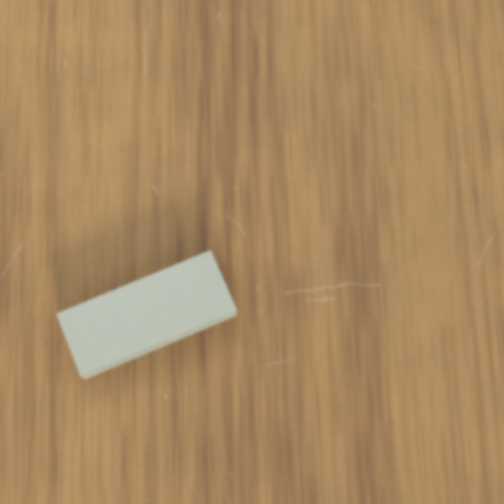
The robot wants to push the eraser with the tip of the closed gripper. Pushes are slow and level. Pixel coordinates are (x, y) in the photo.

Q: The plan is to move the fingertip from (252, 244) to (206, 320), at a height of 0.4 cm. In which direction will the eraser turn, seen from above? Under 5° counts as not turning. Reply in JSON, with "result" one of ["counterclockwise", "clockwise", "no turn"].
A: {"result": "clockwise"}
